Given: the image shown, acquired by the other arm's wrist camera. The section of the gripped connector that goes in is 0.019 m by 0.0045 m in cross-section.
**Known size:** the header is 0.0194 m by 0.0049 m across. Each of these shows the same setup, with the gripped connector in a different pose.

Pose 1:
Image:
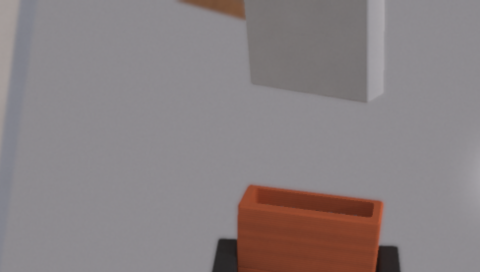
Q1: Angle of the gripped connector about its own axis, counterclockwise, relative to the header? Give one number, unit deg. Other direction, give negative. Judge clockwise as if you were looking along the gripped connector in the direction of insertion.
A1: -25
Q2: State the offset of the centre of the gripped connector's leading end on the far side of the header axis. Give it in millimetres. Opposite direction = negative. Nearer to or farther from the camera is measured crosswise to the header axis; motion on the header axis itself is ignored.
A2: -5.7
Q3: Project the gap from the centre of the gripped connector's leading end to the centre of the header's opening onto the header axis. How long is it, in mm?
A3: 20.4 mm

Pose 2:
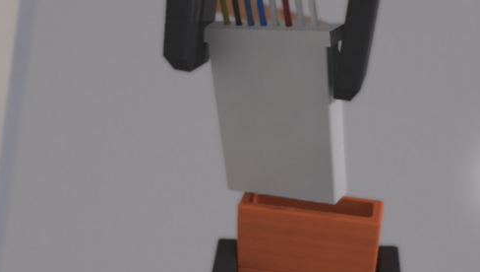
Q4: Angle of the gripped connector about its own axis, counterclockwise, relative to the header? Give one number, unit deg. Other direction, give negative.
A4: -16
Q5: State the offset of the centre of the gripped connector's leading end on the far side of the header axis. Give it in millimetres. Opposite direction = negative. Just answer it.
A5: +0.3
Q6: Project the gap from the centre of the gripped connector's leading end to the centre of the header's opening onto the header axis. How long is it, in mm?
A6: 1.4 mm

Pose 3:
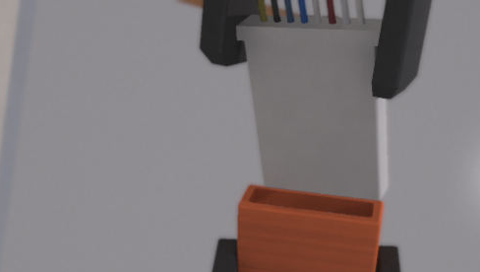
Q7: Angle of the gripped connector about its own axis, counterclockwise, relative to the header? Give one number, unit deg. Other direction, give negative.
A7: -12
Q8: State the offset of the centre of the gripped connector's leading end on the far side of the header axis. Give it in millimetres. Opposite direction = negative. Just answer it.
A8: -0.8
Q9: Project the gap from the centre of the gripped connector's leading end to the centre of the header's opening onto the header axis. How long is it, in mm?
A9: 3.2 mm

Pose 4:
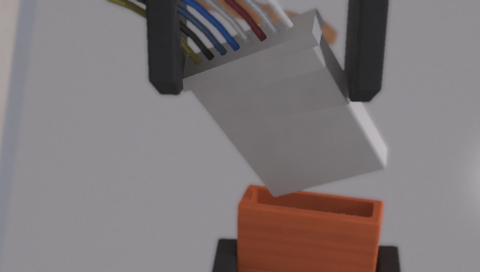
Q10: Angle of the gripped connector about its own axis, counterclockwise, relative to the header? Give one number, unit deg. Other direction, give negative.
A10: -2
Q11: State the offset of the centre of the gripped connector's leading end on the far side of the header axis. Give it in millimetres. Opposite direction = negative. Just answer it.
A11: -0.7
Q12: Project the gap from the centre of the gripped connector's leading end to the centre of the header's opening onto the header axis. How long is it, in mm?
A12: 5.5 mm

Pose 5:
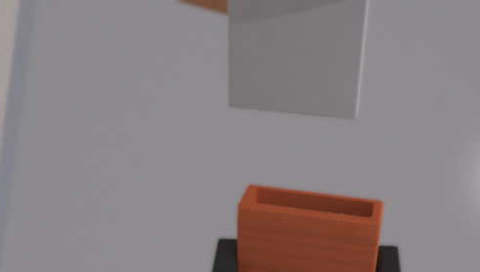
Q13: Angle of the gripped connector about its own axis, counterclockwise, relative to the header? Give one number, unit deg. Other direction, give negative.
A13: +2
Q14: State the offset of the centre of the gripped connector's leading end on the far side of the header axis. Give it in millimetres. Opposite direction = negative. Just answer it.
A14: +1.9
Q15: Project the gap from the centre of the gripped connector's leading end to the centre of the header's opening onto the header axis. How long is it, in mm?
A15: 14.6 mm

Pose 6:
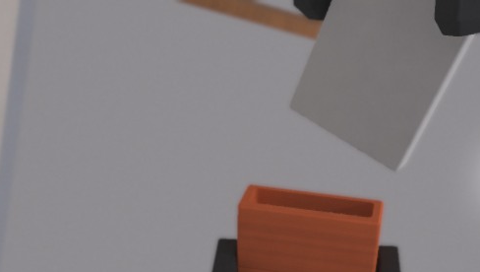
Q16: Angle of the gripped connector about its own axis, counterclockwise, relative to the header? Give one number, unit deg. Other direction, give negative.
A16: -18
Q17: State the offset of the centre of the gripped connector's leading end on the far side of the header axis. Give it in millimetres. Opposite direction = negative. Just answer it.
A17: -0.4
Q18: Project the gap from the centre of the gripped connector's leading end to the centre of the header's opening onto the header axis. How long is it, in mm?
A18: 11.7 mm
